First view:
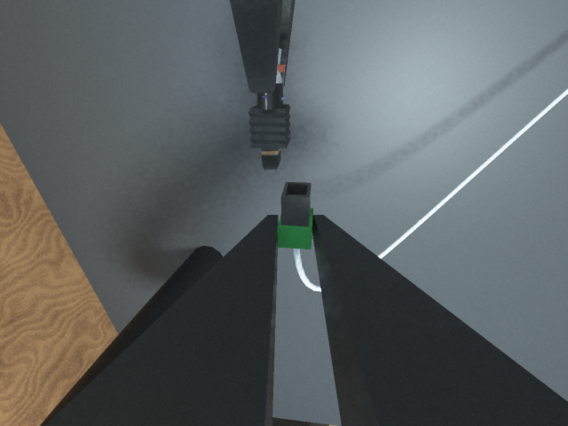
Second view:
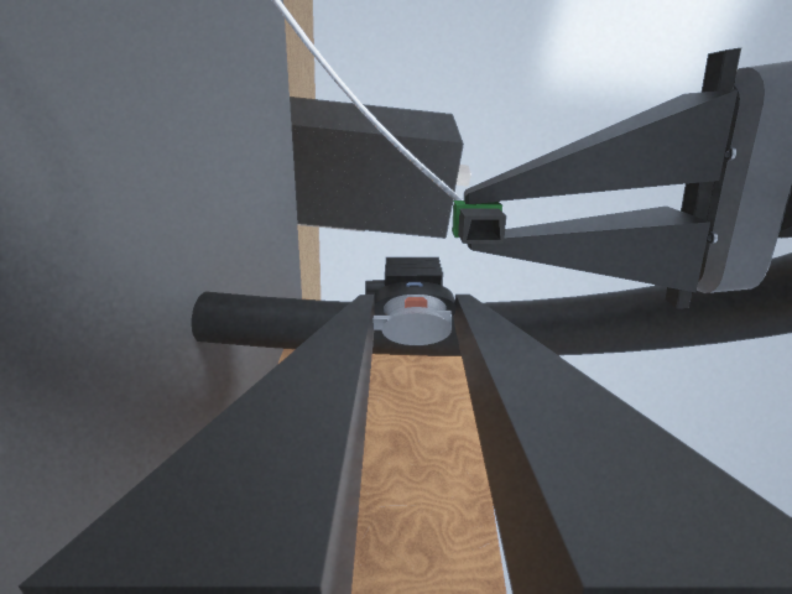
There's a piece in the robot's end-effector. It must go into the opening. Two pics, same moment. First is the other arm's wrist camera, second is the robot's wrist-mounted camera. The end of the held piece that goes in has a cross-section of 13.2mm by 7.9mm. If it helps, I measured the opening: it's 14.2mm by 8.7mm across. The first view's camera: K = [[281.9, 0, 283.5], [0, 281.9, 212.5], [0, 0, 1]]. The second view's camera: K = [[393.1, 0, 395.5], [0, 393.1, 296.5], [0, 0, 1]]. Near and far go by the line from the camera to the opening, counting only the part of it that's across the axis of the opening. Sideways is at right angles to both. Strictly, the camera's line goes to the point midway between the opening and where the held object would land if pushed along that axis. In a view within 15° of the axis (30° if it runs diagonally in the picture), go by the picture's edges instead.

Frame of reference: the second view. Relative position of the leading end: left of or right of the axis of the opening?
Left
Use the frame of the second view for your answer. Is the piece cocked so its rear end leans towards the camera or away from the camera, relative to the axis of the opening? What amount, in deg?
0 deg
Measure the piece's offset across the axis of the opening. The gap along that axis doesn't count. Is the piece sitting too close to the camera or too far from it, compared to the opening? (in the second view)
Too far
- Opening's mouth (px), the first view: [297, 189]
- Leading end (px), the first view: [272, 166]
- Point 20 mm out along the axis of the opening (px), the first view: [297, 142]
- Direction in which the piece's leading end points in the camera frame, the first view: [0.01, 0.89, 0.45]
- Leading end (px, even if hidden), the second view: [411, 266]
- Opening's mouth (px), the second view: [484, 230]
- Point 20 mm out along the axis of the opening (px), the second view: [495, 244]
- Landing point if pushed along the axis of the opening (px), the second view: [411, 266]
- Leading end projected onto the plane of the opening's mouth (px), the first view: [272, 167]
